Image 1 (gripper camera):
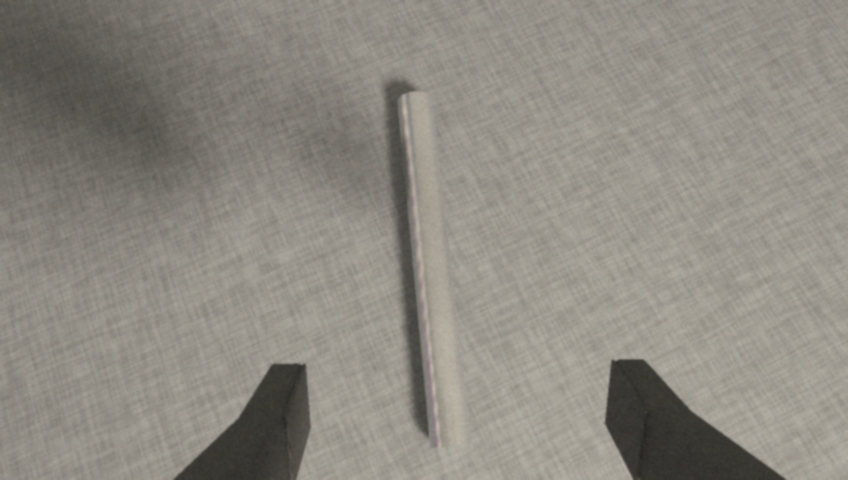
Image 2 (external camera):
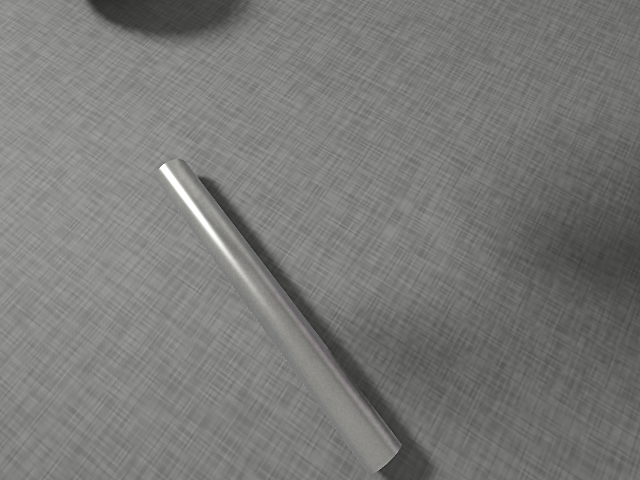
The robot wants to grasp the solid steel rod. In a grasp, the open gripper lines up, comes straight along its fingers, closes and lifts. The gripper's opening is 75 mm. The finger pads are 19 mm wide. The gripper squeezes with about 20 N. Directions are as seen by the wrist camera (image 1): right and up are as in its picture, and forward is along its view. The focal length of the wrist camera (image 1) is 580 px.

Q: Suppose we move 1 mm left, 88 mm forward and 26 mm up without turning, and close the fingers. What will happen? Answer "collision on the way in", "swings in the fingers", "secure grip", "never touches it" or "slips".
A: never touches it
